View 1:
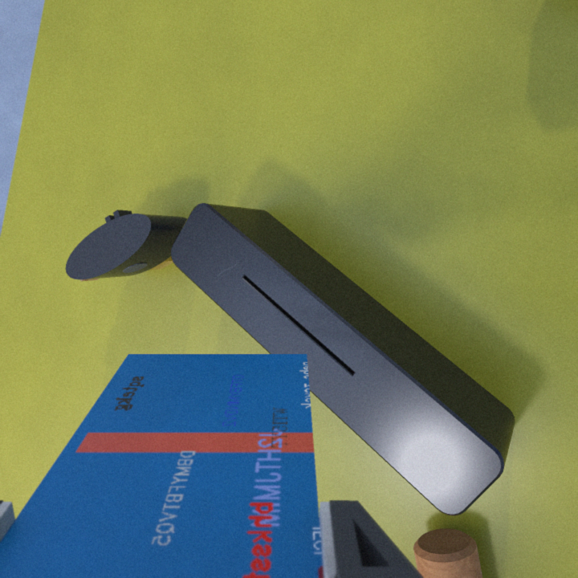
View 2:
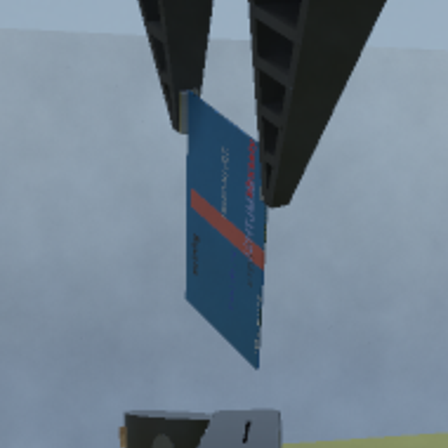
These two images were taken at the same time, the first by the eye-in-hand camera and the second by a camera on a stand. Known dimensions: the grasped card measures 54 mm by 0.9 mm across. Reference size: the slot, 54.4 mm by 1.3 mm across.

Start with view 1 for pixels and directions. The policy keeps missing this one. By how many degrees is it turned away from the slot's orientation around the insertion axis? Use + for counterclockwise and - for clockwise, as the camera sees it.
33°
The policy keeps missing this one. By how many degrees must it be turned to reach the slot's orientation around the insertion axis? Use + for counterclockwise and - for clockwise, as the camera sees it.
-33°
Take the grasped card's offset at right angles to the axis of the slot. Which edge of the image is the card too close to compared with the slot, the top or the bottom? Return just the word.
bottom
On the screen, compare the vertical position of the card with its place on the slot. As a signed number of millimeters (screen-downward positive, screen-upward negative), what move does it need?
-2.3 mm
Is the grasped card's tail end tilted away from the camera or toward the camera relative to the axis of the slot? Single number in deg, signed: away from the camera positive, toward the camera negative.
-21
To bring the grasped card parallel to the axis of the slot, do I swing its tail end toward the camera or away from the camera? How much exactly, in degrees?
21° away
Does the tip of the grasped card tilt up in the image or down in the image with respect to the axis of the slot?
up
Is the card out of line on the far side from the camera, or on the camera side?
On the far side from the camera, 9.2 mm.
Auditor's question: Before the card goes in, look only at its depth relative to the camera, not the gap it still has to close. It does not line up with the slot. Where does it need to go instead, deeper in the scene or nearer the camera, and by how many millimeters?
Nearer the camera, 9.2 mm
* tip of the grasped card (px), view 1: [217, 354]
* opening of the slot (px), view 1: [295, 323]
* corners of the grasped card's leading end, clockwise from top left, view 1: [133, 353], [302, 353], [302, 356], [133, 356]
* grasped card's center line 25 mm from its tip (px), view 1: [205, 395]
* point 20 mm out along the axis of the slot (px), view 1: [268, 331]
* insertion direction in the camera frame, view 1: [0.45, -0.08, 0.89]
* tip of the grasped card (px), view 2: [220, 333]
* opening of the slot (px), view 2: [246, 431]
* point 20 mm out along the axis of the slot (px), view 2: [245, 379]
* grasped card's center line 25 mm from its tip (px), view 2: [222, 276]
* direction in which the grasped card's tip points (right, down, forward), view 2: [-0.10, 0.78, 0.61]
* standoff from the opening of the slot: 37.6 mm
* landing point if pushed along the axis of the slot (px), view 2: [223, 430]
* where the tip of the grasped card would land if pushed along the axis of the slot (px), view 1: [276, 335]
